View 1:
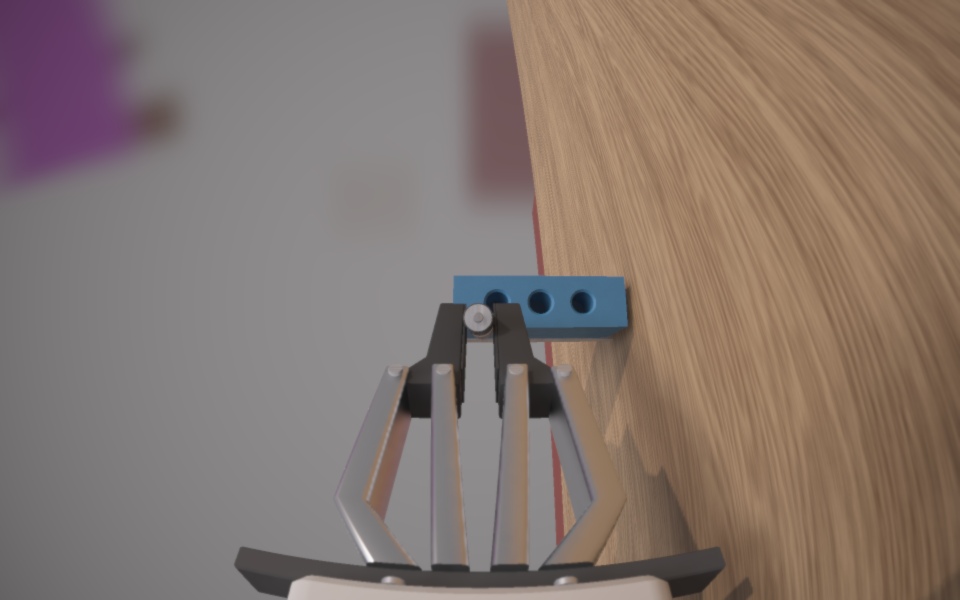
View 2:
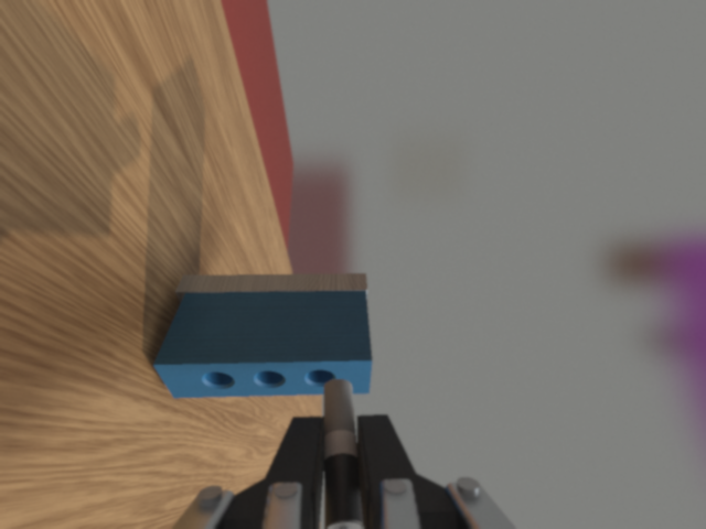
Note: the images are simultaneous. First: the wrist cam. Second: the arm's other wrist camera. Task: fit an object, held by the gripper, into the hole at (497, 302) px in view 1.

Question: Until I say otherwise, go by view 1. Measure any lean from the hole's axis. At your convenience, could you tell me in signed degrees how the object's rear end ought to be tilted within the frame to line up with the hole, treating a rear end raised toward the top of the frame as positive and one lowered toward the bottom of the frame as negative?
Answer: +5°

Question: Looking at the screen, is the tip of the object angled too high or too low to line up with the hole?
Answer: Too high

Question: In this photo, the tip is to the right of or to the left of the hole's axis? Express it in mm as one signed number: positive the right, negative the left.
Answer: -7

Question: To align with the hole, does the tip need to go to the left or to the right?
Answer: right

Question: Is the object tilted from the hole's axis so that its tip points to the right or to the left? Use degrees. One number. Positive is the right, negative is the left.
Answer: +2

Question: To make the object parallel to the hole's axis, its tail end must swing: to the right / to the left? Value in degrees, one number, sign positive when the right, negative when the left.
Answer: +2

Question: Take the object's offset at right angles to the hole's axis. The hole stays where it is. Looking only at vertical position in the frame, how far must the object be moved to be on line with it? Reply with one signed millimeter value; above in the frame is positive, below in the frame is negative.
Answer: +14 mm

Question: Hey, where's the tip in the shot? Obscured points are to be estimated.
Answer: (481, 327)

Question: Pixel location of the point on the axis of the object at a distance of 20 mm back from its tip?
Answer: (480, 323)

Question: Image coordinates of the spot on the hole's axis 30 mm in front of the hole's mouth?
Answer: (500, 286)

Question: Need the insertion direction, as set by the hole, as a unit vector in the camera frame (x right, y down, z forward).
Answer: [0.00, 0.22, 0.98]

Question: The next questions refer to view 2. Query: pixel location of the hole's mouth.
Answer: (320, 378)

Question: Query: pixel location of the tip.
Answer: (337, 386)

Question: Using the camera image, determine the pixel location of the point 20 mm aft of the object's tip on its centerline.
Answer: (340, 440)

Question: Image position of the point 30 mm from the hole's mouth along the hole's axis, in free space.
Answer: (317, 454)

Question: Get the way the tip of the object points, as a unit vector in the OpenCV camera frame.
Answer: [-0.07, -0.59, 0.80]

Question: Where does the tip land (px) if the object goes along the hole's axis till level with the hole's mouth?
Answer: (337, 358)

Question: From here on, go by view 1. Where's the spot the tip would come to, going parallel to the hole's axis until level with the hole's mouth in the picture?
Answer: (481, 331)

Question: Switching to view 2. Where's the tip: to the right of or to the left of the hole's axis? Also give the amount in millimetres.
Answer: right, 7 mm
